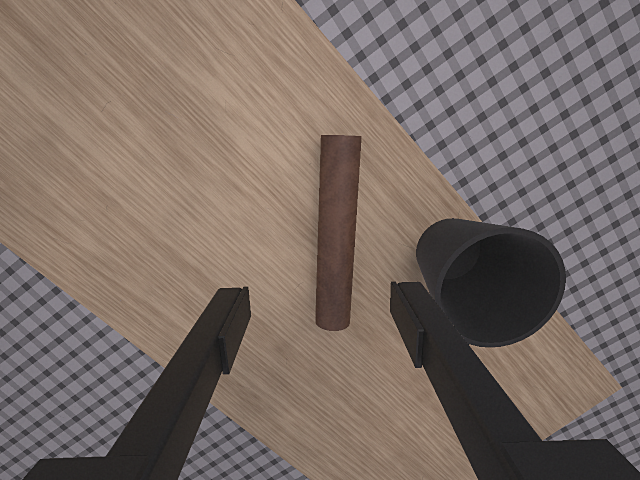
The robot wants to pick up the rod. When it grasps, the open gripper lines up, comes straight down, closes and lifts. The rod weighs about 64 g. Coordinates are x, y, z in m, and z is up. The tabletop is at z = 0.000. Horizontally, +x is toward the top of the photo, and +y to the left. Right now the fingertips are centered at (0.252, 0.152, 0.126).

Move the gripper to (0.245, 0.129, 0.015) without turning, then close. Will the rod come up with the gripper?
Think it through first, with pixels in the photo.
Open fingertips: (306, 245) and (388, 242)
Their height above the table: 0.015 m
Way in: clear.
The fingers overlap it by 0.015 m from their tips.
Width at the pads: 0.029 m
Once gripped, the pads press on it about 5° from head-on.
Weight: about 64 g
Center of mass: (336, 236), 0.007 m horizontally from the middle of where it's gripped
The pads can hold that.
Answer: Yes.

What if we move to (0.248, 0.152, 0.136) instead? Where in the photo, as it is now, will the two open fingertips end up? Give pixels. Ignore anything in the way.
(246, 319) and (394, 315)

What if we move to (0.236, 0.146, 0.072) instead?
(277, 284) and (380, 281)
